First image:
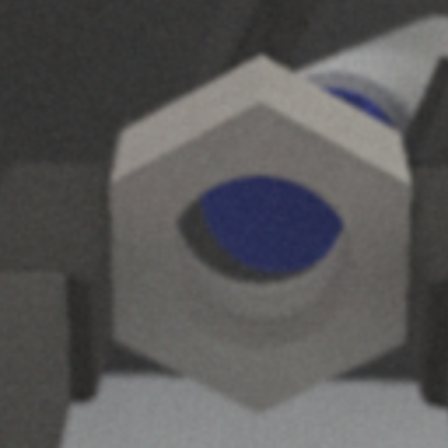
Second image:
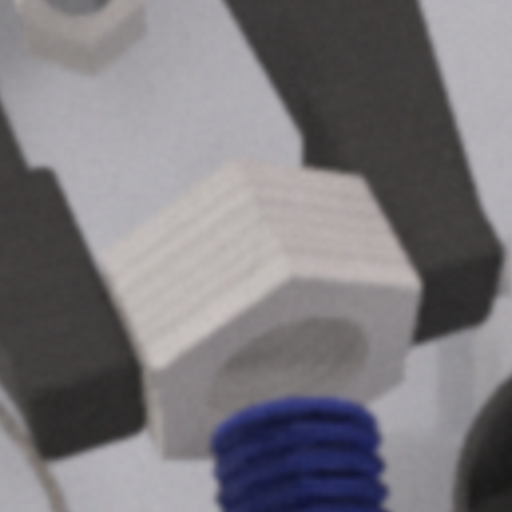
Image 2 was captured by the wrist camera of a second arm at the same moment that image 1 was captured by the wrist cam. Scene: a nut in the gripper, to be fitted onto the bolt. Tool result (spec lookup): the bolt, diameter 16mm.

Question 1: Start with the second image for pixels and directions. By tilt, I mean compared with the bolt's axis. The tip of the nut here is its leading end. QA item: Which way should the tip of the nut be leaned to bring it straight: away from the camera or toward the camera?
The tip should be leaned 9° away from the camera.
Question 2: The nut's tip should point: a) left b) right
a
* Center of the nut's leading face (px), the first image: (260, 205)
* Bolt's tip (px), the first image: (274, 196)
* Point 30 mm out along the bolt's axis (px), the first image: (177, 261)
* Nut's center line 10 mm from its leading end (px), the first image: (259, 247)
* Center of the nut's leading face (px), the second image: (288, 377)
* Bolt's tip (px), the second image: (294, 429)
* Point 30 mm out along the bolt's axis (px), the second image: (260, 142)
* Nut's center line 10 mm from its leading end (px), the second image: (247, 295)
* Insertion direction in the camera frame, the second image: [0.11, 0.96, -0.26]
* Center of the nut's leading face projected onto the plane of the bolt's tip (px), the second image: (294, 429)
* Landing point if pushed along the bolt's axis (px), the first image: (274, 195)
